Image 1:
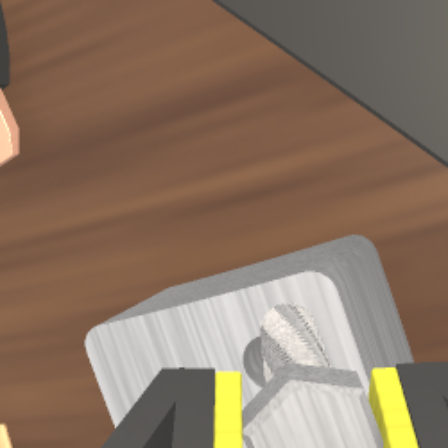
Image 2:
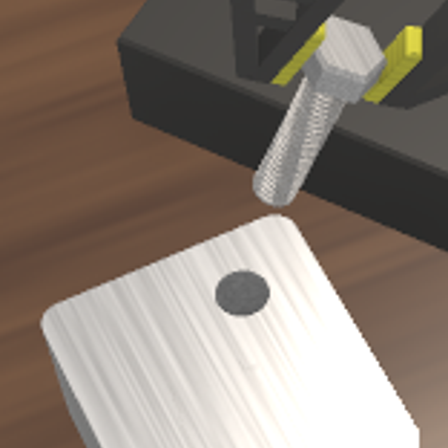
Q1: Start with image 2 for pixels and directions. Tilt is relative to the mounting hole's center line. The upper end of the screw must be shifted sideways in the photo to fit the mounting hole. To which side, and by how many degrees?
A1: Left, 23°
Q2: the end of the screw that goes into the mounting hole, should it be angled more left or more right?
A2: right
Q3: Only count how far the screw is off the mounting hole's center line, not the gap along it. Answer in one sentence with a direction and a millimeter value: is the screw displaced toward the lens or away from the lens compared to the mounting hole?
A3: It is displaced 8.5 mm away from the lens.
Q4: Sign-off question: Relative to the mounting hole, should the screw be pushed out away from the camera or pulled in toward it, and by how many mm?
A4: In toward the camera, 8.5 mm
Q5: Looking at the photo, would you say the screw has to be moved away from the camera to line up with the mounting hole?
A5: No
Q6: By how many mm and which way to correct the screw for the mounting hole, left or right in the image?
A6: 5.8 mm left
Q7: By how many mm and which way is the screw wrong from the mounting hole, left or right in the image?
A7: 5.8 mm right
